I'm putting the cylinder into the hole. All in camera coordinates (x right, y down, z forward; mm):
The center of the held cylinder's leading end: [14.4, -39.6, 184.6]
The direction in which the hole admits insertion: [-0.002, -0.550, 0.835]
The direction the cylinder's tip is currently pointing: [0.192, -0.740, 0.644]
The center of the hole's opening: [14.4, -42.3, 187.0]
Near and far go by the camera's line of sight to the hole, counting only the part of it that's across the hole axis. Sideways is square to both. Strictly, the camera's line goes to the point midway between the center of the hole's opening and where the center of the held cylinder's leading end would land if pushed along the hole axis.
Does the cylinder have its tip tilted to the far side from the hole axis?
No
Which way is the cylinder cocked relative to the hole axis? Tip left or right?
Right
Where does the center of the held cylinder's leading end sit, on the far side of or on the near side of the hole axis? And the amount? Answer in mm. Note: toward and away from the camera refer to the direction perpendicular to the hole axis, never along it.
Far side, 0.9 mm
